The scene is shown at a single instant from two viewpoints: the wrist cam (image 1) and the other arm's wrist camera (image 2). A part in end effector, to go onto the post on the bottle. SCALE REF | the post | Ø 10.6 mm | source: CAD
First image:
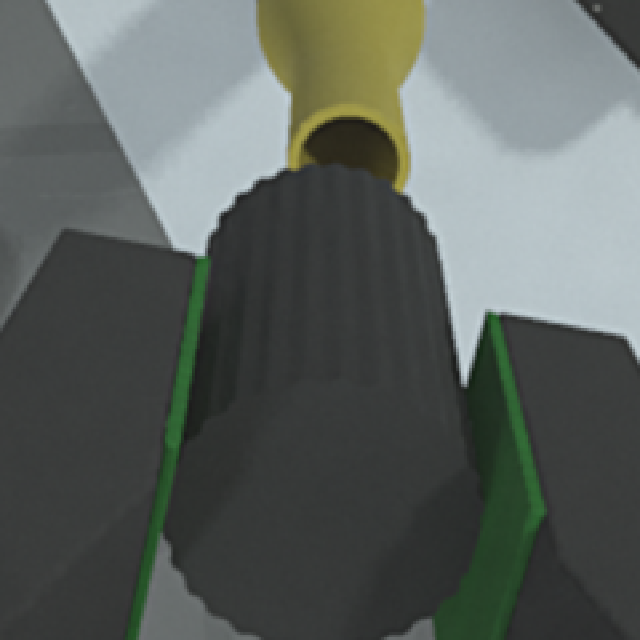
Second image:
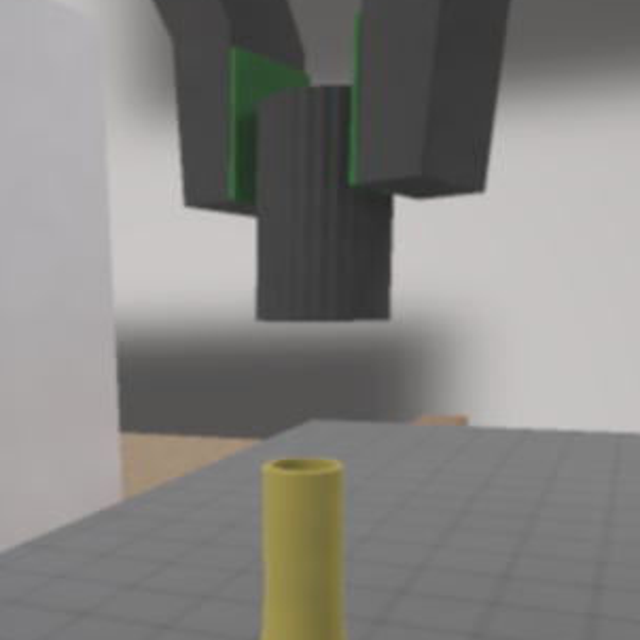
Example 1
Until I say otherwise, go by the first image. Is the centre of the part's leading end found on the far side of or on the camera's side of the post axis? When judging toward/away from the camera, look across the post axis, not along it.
far side

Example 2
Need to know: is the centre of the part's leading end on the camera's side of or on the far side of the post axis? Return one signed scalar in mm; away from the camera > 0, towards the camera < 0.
0.9

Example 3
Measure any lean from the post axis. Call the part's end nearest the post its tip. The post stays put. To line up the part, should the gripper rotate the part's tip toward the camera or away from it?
Rotate the tip 3° away from the camera.

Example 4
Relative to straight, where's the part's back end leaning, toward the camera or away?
It's leaning away from the camera.
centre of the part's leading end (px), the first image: (322, 273)
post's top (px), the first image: (348, 164)
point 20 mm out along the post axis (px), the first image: (354, 267)
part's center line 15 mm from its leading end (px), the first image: (322, 392)
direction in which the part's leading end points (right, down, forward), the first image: [0.00, -0.28, 0.96]
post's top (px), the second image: (303, 464)
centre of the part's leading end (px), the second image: (322, 320)
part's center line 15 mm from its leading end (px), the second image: (324, 200)
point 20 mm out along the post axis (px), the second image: (302, 312)
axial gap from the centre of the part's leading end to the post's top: 18.9 mm
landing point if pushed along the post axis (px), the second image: (321, 464)
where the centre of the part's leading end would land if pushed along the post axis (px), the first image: (321, 175)
